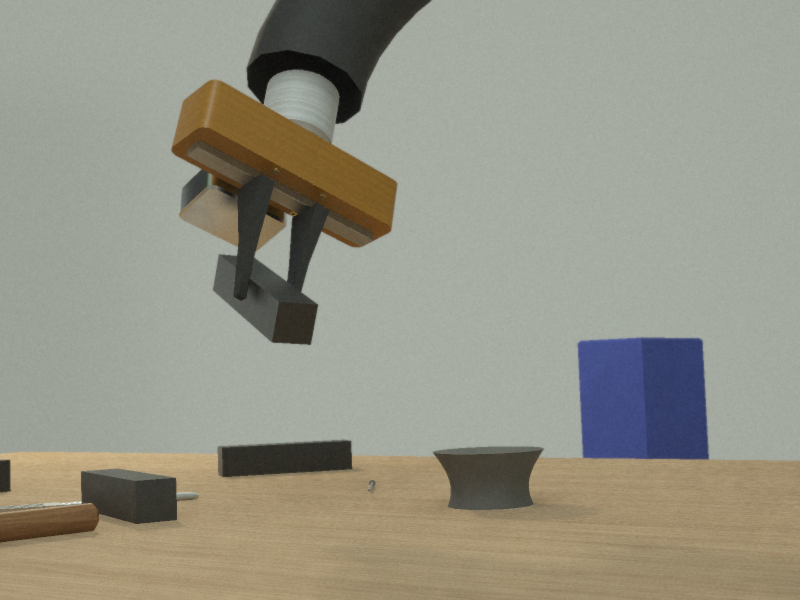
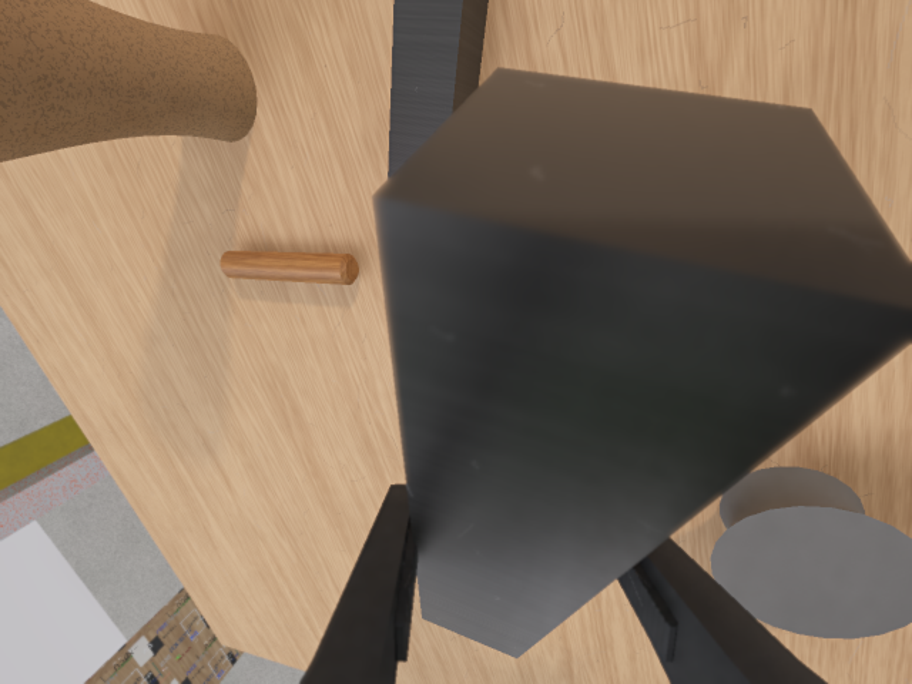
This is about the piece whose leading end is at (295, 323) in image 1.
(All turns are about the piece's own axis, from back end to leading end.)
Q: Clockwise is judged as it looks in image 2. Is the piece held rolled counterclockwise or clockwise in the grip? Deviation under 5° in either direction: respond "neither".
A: clockwise
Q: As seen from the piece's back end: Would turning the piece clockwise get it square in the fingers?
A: no
